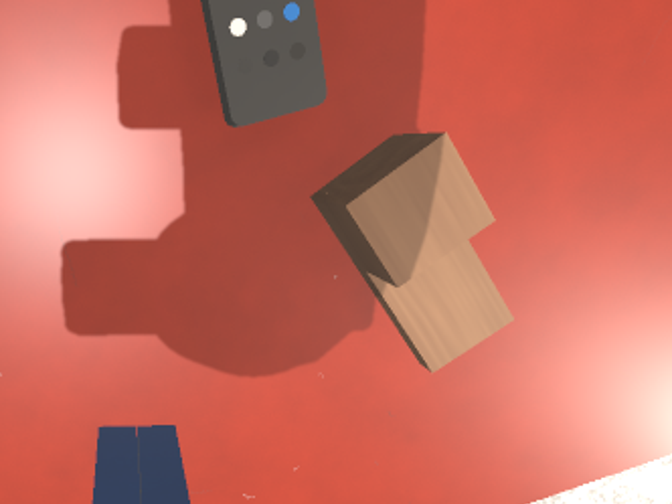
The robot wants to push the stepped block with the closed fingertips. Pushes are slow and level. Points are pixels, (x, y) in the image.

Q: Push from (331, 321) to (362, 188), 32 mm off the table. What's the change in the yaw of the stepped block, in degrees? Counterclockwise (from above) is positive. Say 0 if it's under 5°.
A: -23
